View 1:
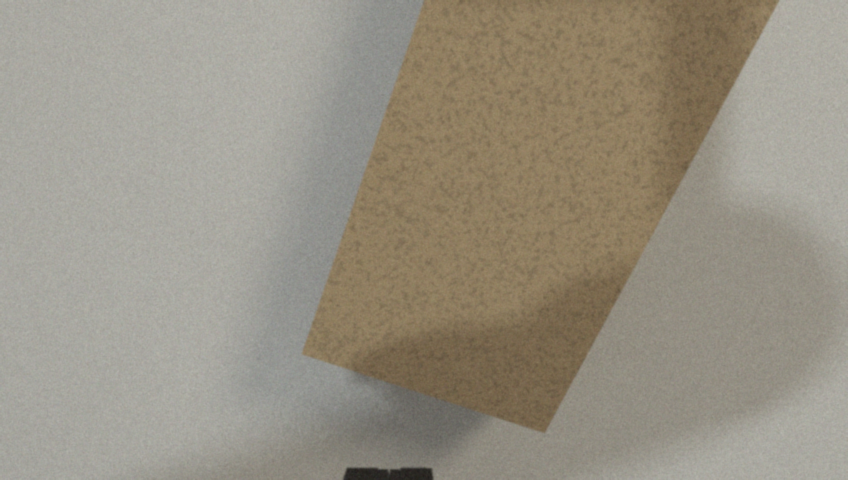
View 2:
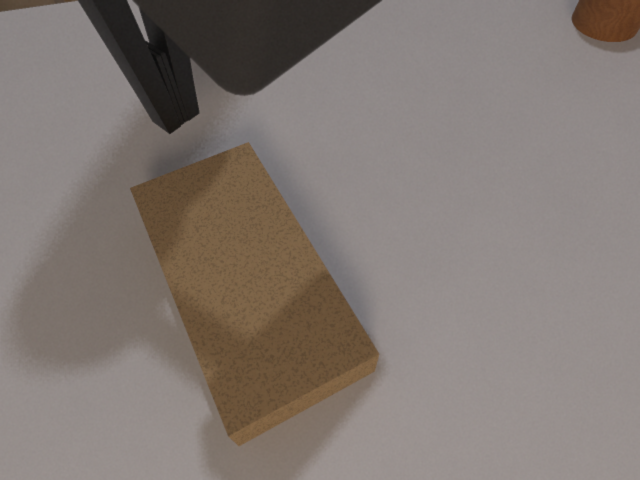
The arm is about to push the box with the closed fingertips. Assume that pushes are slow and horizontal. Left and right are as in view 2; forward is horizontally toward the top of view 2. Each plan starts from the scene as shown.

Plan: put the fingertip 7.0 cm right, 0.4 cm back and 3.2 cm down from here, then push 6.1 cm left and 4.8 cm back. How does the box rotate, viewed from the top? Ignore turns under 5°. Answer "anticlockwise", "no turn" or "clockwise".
anticlockwise

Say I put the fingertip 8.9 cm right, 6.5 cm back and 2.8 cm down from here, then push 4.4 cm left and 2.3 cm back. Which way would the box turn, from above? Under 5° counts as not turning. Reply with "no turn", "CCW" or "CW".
CW

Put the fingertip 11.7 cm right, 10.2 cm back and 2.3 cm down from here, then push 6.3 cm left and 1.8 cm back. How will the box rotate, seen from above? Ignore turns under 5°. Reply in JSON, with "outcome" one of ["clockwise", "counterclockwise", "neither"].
{"outcome": "clockwise"}

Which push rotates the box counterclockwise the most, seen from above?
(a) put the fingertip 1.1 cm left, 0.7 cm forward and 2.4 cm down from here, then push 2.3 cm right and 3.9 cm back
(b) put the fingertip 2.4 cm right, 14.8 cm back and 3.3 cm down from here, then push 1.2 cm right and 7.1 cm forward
(b)

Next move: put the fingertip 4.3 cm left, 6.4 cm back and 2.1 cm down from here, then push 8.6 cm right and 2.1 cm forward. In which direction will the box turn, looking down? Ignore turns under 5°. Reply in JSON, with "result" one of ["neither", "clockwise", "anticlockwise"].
{"result": "clockwise"}

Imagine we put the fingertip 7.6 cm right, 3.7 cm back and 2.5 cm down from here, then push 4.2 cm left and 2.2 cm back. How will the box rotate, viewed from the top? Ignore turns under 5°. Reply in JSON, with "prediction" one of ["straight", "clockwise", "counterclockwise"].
{"prediction": "counterclockwise"}
